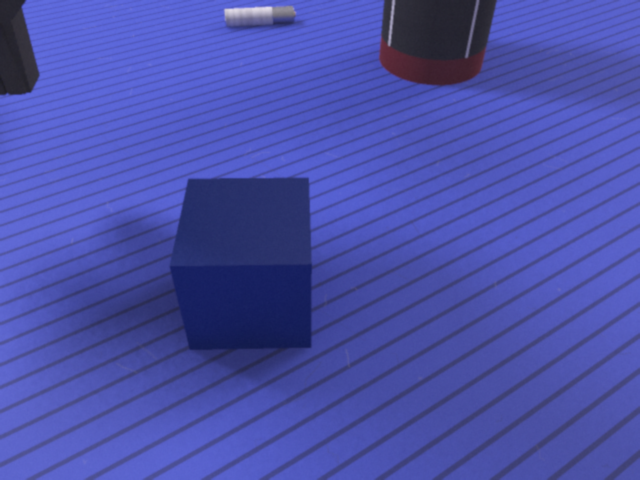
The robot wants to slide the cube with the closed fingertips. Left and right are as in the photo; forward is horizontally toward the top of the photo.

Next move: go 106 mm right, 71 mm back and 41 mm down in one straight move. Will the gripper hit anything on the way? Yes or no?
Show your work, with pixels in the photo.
Path of the gripper's tip: (13, 84) to (299, 310)
Height above the table: 53 mm to 12 mm
After 76 mm, a finger hits the cube at (186, 192).
Answer: Yes
